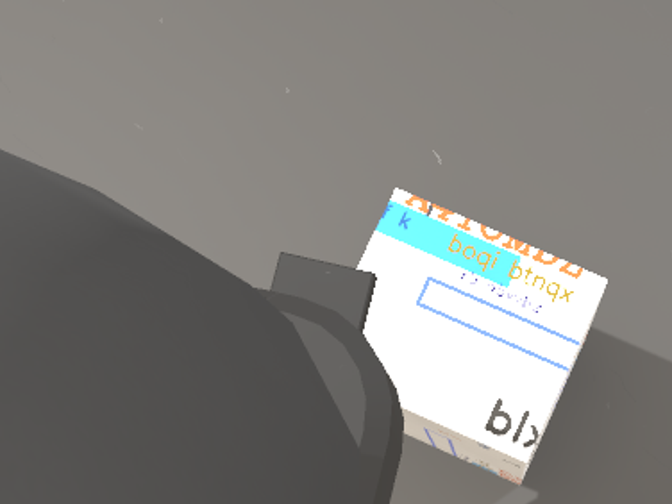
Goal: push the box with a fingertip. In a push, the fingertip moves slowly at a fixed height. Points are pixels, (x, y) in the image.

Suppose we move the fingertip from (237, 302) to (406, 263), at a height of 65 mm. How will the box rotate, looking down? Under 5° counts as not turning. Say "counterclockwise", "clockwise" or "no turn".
clockwise
